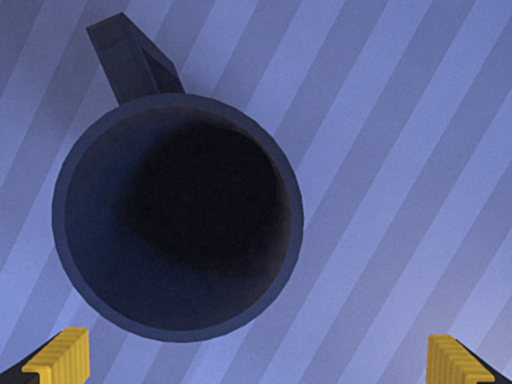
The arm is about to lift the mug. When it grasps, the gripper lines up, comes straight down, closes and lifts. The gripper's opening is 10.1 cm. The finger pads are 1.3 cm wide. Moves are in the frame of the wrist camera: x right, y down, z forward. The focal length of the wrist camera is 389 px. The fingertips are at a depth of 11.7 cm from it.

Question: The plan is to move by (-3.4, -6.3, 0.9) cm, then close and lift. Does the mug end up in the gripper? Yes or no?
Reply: Yes

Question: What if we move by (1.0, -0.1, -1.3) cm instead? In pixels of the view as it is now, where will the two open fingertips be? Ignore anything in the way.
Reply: (106, 369) and (484, 376)

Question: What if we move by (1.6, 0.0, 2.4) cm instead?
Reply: (163, 324) and (442, 330)

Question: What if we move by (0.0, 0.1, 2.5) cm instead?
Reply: (119, 325) and (395, 330)

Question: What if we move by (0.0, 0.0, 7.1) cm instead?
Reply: (152, 291) and (361, 295)

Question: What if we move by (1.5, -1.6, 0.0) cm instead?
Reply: (140, 297) and (477, 304)
